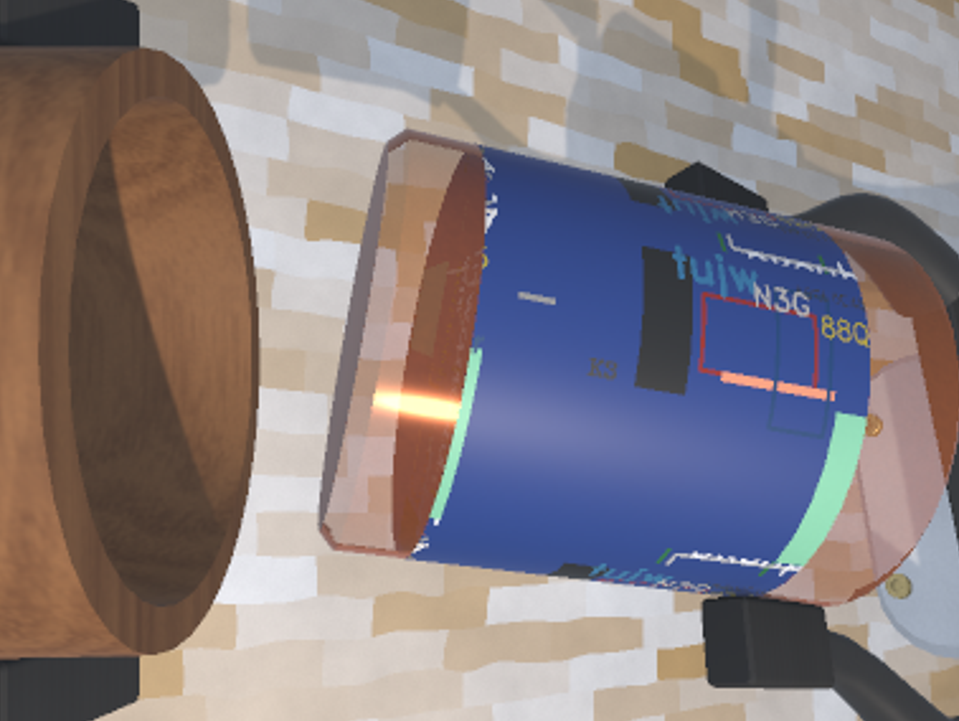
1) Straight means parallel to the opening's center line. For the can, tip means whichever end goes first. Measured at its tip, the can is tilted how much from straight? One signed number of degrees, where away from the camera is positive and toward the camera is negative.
-11°
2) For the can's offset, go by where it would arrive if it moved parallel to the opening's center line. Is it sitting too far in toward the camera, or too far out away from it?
Too far out away from it
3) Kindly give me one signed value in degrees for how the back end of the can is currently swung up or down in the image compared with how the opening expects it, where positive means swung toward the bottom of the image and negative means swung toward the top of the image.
+10°
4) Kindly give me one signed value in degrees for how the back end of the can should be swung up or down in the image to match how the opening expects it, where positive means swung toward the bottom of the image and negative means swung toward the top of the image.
-10°
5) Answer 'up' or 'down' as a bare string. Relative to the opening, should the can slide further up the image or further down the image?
down
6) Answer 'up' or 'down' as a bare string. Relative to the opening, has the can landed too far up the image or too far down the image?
up
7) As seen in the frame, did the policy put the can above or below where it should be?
Above
